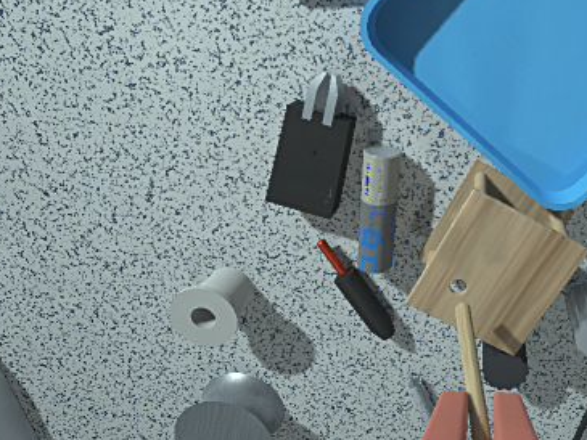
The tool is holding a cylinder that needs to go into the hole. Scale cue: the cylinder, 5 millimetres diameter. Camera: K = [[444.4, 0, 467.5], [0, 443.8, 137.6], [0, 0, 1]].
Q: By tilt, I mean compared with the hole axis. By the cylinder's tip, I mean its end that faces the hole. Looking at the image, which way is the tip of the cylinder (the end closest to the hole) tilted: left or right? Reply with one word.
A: left

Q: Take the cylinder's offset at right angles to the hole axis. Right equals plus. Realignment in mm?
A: -2.1 mm

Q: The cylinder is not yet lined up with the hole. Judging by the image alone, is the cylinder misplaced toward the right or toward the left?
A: Toward the right

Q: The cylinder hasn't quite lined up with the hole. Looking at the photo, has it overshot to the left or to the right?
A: It has overshot to the right.

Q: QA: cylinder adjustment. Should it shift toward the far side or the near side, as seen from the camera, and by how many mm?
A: Near side, 1.2 mm

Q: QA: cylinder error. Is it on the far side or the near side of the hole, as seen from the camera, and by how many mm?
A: Far side, 1.2 mm

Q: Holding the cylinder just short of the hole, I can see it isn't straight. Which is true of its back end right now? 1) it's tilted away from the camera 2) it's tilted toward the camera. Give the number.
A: 1

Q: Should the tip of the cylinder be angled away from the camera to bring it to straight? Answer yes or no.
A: yes
